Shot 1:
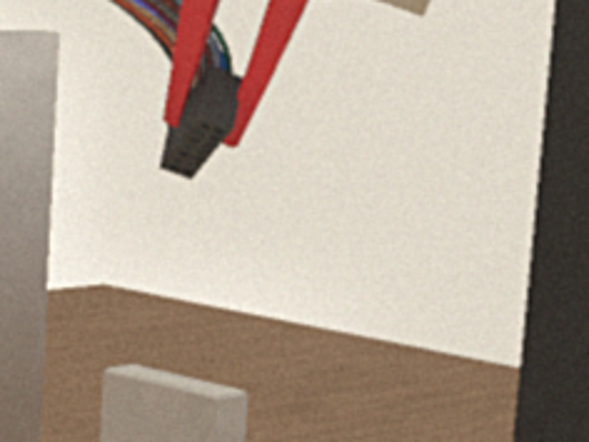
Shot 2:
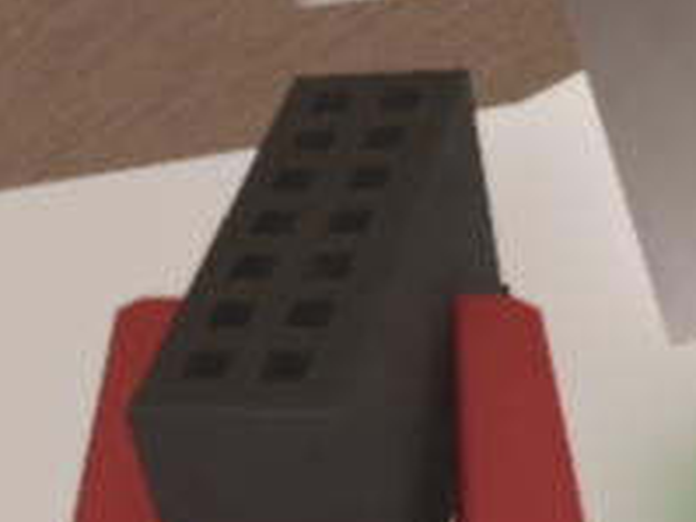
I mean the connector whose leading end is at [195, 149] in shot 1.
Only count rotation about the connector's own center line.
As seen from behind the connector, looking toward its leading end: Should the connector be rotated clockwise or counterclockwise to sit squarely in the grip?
clockwise
